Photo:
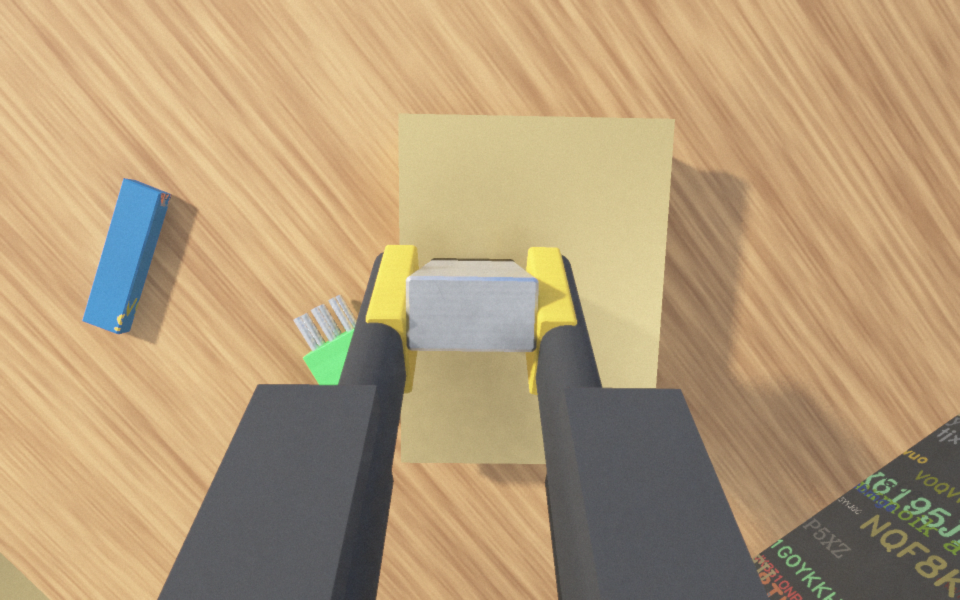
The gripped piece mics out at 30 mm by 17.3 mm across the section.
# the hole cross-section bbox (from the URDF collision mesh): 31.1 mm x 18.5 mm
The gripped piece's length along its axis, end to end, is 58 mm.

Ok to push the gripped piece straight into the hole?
Yes. It's lined up and straight, so guide it straight in.
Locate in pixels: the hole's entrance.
x=472, y=283
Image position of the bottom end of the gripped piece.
x=472, y=285
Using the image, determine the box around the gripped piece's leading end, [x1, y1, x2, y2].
[431, 262, 513, 308]
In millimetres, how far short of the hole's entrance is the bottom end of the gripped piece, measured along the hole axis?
Hard to tell when looking along the axis: about 0 to 11 mm. A look from the side would help.
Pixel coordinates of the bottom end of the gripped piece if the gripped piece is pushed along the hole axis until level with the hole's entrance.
x=472, y=283
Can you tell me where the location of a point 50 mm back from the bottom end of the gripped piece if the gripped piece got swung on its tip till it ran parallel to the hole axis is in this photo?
x=471, y=308
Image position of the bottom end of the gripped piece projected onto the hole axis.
x=472, y=286
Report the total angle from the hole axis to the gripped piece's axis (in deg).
0.2 deg
